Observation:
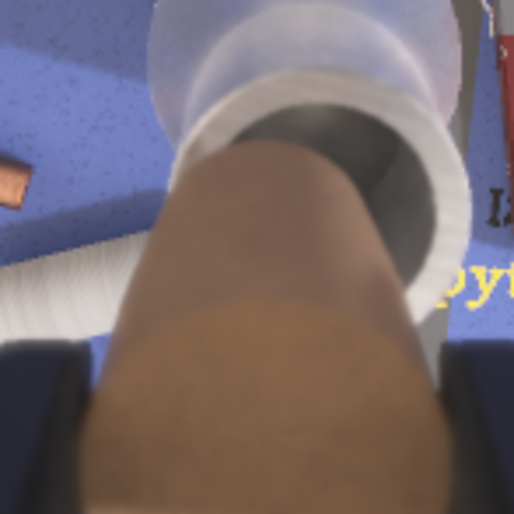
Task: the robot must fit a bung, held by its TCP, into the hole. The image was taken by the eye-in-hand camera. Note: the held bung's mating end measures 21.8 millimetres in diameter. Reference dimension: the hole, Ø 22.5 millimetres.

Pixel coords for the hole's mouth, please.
[318, 217]
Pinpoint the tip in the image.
[263, 241]
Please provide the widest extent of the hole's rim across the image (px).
236 px
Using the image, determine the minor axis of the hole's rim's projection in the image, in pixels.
225 px
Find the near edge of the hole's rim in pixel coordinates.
[315, 102]
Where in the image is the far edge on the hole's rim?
[322, 329]
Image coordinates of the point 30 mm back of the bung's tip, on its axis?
[265, 411]
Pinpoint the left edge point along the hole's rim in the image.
[200, 221]
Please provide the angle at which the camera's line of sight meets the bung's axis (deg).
22°
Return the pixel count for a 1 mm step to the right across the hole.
10.5
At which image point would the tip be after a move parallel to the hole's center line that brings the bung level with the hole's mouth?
[265, 200]
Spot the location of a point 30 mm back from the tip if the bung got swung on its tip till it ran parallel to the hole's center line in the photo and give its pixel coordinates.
[260, 384]
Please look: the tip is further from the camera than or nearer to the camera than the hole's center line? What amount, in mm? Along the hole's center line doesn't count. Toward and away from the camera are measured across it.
Nearer, 1.8 mm
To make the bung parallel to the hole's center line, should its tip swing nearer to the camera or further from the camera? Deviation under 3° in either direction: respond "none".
Further
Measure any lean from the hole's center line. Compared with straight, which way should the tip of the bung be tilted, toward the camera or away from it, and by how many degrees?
Away from the camera, 4°
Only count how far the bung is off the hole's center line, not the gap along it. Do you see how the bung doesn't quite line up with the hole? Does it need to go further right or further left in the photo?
It needs to go further right.
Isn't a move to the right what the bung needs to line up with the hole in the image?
Yes
